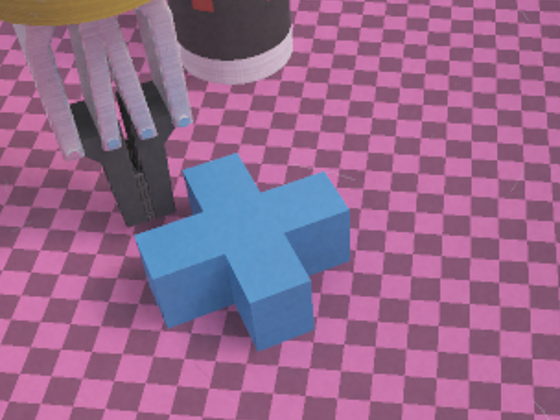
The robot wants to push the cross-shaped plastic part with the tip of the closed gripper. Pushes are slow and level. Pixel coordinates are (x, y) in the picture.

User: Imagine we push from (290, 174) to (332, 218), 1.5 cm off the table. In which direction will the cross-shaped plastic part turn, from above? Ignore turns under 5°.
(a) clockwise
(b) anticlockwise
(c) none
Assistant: a
